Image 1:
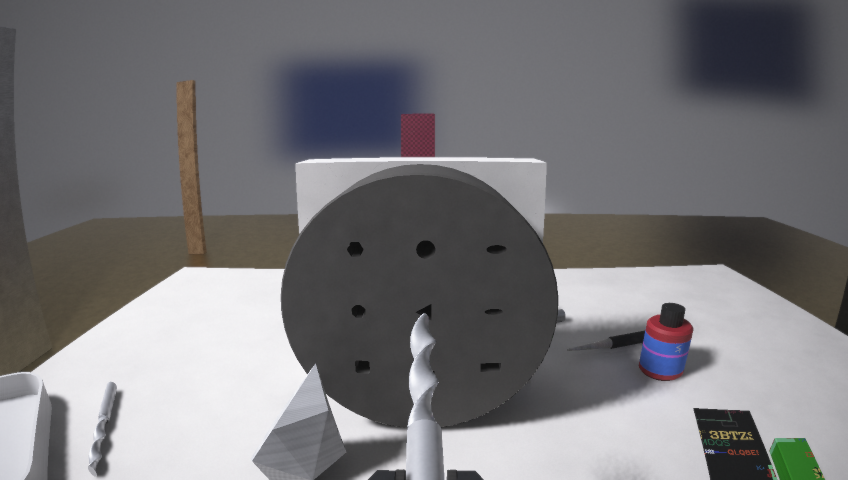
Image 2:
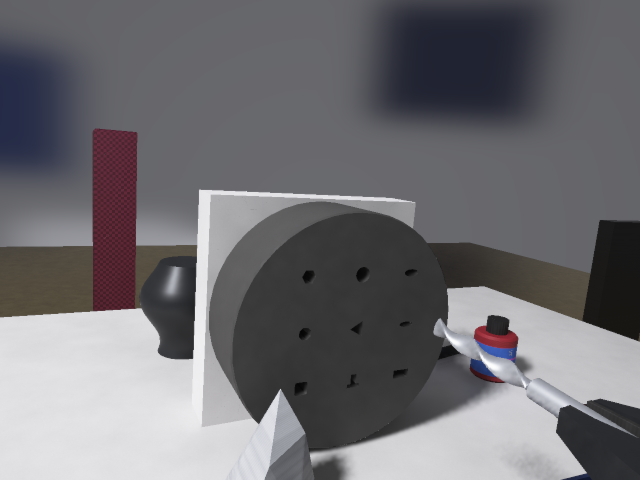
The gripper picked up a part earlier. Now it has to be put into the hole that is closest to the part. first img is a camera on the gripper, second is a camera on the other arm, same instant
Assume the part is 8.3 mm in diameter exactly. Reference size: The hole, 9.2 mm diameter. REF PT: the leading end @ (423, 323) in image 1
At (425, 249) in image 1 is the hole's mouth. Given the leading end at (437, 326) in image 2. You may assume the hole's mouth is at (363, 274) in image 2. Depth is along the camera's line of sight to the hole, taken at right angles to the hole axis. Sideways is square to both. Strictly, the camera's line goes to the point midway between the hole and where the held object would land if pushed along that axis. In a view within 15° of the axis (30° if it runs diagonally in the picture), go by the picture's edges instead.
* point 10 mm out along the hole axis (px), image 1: (425, 255)
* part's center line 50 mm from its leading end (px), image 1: (424, 424)
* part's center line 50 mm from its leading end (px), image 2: (528, 384)
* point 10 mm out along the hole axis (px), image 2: (372, 279)
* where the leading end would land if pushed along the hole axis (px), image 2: (362, 287)
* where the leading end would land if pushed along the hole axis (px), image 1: (426, 264)
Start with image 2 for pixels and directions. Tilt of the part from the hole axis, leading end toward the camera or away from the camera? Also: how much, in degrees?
toward, 3°
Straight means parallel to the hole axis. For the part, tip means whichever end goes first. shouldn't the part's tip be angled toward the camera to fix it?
no
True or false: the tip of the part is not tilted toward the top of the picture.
False
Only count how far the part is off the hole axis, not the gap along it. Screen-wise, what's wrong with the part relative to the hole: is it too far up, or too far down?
It's too far down on the screen.
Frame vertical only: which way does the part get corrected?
Toward the top
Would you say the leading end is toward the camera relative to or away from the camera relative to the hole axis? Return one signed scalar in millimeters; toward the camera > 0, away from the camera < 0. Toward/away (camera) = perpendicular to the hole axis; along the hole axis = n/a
-3.2
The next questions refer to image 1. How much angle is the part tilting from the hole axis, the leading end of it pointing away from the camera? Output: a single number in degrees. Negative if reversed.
-5
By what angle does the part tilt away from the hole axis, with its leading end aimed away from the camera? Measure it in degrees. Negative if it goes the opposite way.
-5
